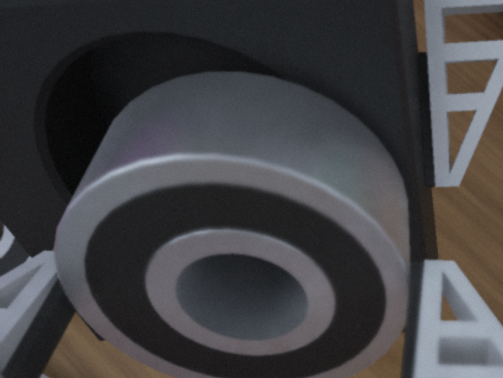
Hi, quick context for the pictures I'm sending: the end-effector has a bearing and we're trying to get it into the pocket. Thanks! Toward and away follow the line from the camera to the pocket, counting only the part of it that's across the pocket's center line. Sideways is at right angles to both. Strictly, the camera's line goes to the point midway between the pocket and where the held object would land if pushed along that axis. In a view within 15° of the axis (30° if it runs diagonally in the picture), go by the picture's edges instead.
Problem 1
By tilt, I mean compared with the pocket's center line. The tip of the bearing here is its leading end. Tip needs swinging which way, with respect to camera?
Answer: Toward the camera.

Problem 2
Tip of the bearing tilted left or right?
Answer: Left

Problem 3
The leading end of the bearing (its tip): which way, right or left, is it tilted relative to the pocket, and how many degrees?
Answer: Left, 3°

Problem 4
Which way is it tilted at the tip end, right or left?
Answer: left

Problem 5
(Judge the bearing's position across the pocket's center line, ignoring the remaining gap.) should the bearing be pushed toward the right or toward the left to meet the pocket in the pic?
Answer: toward the left
